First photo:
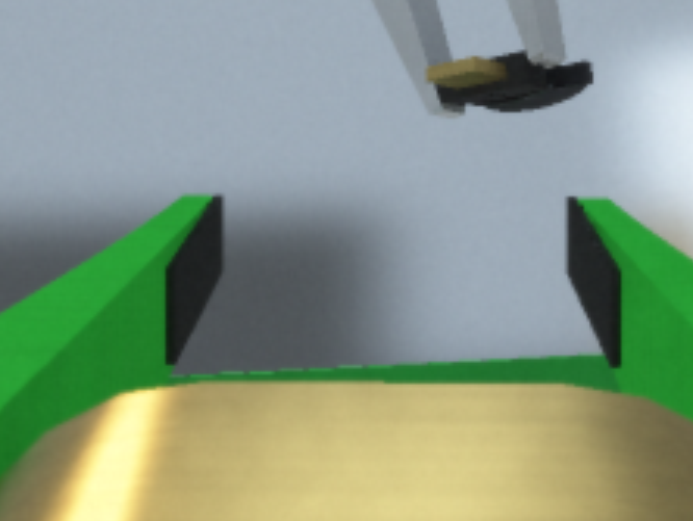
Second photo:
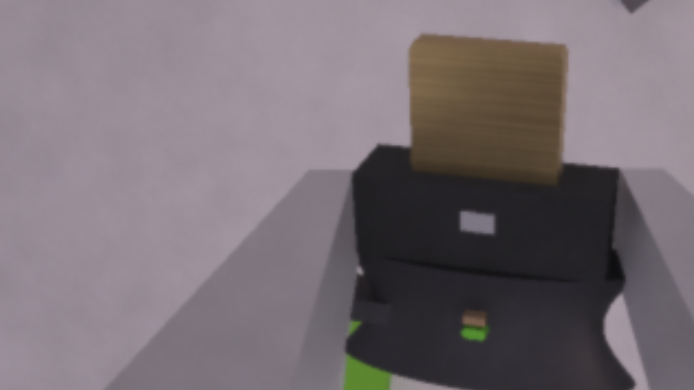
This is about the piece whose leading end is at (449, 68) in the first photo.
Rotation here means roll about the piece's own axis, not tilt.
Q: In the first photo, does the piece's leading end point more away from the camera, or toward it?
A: toward

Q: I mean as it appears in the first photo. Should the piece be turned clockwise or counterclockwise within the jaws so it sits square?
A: counterclockwise

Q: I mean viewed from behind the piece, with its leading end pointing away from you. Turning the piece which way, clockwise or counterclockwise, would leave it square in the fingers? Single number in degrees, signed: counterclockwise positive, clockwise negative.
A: -15

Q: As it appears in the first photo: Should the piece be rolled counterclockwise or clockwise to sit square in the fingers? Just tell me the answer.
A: counterclockwise
